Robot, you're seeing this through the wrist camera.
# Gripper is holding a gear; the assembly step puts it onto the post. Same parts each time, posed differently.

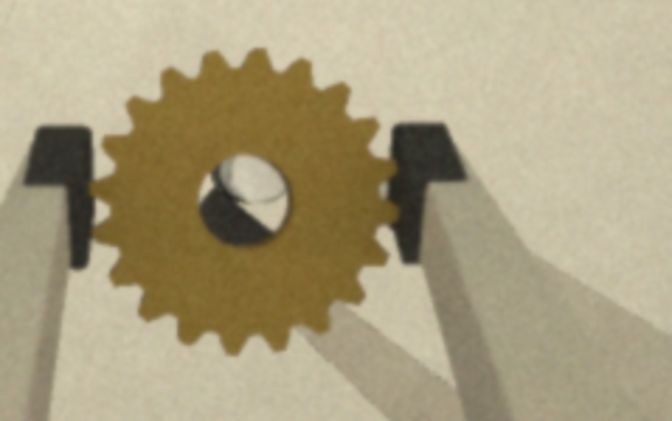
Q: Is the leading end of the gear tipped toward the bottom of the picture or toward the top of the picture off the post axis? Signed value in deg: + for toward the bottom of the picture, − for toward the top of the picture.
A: -1

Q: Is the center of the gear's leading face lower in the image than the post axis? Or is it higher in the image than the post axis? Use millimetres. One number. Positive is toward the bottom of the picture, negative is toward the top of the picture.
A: 4.2

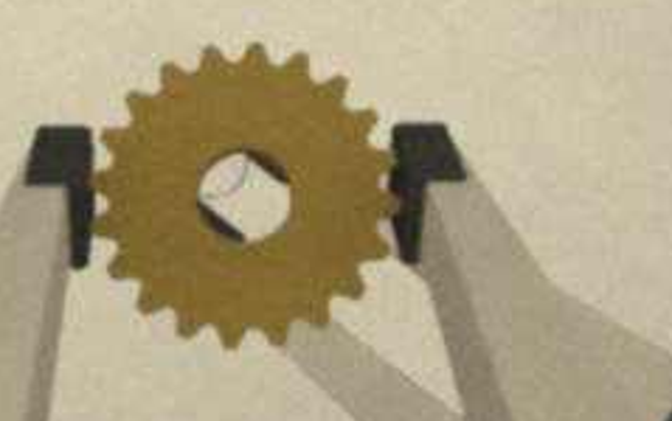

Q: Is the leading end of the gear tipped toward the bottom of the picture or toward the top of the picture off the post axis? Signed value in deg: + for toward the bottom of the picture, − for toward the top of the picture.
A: 6

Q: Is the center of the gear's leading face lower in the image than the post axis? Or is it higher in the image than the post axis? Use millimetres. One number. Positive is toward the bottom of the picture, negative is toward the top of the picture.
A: 4.9

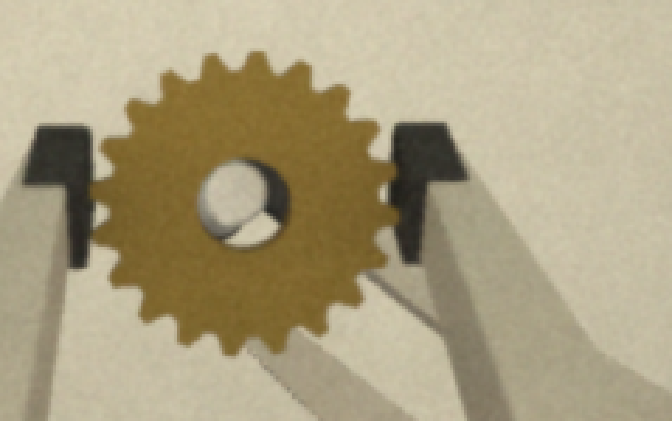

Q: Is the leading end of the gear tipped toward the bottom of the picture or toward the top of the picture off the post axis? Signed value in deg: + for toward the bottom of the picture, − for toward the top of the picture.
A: -9

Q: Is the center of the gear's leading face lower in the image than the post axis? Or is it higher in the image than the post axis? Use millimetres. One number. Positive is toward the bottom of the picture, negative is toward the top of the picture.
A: 2.1

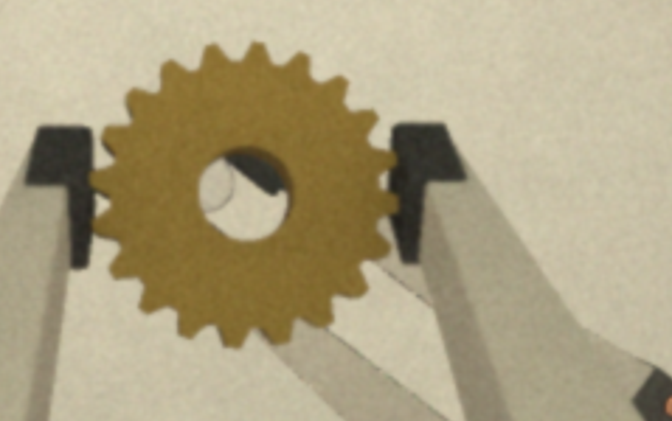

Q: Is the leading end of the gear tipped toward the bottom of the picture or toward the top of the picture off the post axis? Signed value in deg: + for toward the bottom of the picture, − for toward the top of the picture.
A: 8

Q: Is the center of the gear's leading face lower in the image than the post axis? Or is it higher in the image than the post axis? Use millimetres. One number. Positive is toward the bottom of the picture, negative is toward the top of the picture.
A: 1.7

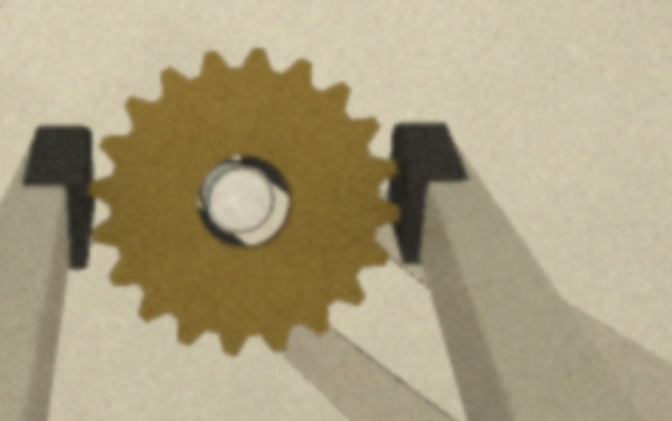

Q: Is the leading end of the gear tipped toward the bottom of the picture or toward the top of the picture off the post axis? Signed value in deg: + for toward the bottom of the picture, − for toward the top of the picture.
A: 0

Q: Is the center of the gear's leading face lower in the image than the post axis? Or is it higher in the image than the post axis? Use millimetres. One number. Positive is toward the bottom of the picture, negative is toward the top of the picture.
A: -0.1

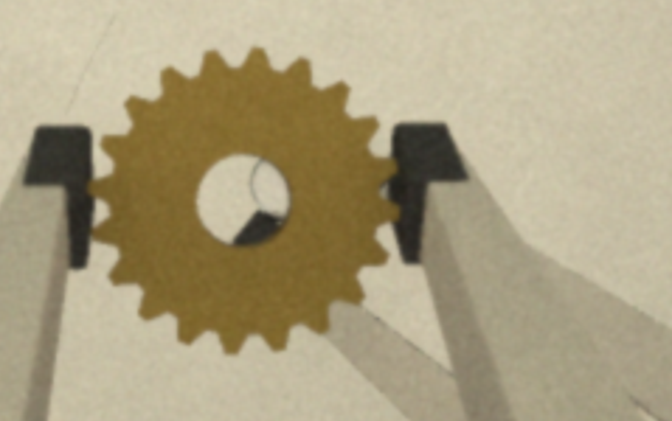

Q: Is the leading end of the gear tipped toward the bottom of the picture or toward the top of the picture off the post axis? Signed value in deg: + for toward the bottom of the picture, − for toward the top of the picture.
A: -3

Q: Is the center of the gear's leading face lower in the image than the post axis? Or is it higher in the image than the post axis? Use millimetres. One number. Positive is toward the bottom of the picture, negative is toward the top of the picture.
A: 3.0

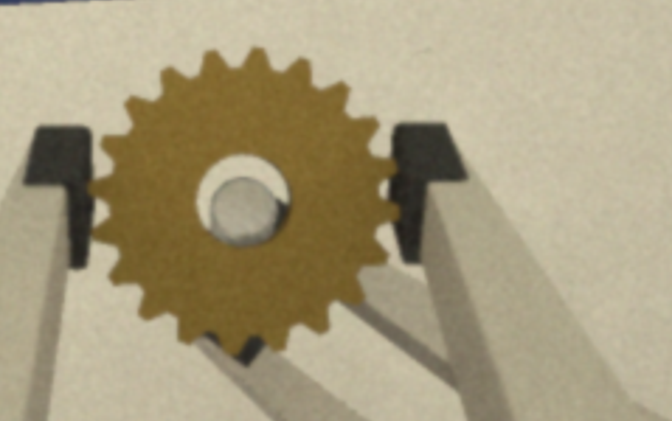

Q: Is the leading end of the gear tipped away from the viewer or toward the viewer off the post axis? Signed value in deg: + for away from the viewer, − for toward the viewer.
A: 18

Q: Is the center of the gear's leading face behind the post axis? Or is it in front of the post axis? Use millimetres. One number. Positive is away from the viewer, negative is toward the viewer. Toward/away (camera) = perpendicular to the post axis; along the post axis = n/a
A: -1.9
